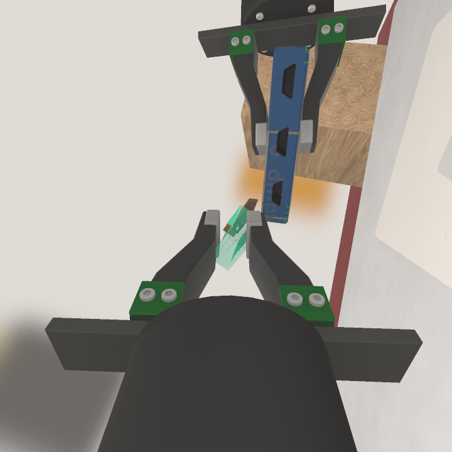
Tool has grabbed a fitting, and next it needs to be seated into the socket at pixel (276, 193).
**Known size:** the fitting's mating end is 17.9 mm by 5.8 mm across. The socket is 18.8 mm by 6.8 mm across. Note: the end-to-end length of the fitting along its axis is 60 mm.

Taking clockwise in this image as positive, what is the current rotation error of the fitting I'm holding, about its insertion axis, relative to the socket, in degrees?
+31°
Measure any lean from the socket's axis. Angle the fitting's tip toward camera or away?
away
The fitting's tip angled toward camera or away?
toward
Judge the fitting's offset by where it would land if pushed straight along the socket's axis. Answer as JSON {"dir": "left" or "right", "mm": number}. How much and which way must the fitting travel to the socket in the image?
{"dir": "right", "mm": 15.2}
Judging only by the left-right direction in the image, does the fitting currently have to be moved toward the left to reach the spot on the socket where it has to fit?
No
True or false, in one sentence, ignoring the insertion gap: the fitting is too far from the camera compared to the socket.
True, it is too far from the camera.
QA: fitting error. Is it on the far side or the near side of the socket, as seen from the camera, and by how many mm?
Far side, 15.2 mm
